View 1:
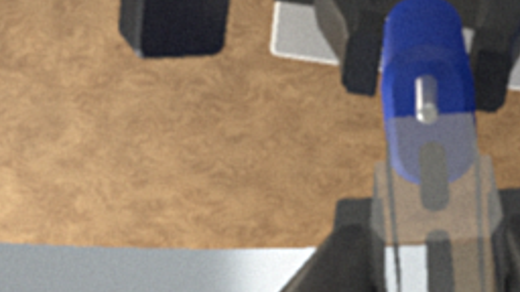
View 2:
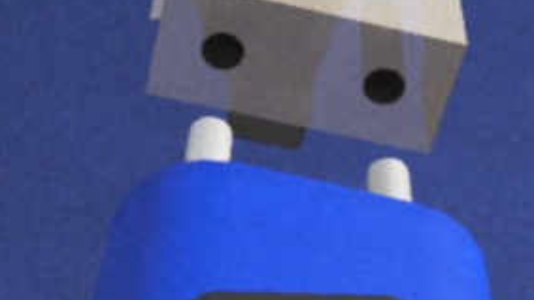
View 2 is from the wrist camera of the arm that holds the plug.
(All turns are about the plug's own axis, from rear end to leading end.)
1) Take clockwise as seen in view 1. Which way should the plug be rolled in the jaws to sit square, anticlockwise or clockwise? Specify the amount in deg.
14° clockwise
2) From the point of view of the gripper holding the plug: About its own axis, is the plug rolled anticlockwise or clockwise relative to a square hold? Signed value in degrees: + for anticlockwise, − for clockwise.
-14
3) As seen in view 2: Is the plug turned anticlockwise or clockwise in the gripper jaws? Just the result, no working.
Clockwise
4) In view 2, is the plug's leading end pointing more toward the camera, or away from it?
Away
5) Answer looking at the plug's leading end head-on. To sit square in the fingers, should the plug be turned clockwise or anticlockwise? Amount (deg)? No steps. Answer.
14° clockwise
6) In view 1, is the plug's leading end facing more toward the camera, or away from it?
Toward
